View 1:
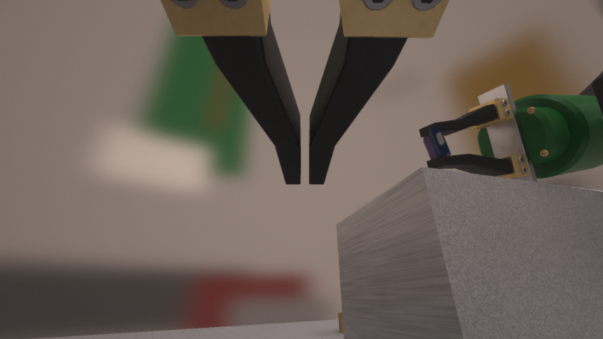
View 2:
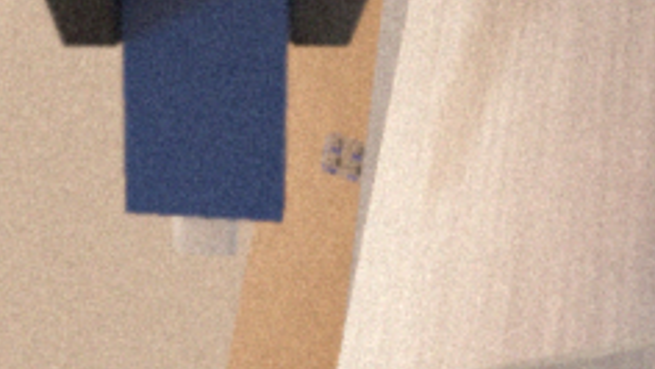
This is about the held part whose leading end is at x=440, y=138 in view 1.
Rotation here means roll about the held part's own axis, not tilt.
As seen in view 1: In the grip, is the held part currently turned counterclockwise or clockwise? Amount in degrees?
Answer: 8 degrees counterclockwise
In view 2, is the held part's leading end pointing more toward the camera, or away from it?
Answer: away
